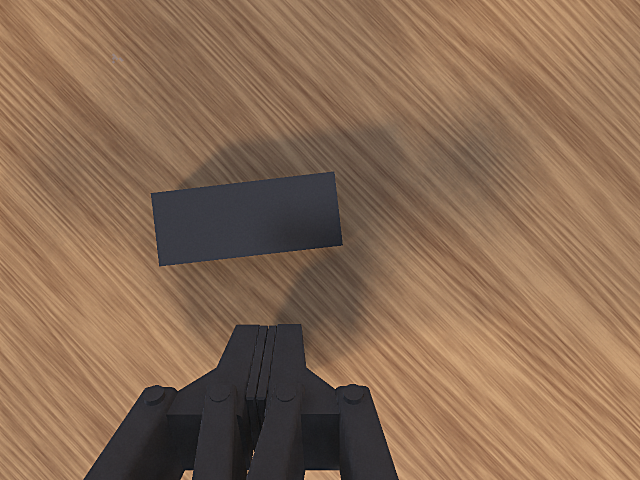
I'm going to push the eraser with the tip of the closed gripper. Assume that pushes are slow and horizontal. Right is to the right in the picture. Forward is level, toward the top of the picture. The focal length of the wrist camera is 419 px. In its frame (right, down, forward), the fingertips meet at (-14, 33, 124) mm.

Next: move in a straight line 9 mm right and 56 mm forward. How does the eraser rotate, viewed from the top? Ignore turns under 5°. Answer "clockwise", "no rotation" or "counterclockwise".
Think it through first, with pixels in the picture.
The push goes from (271, 351) to (300, 161).
In the picture, it goes mostly up.
The center of mass is at (250, 220).
The push's line passes right of the center of mass.
Pushing up, right of the center of mass, turns it counterclockwise.
Answer: counterclockwise
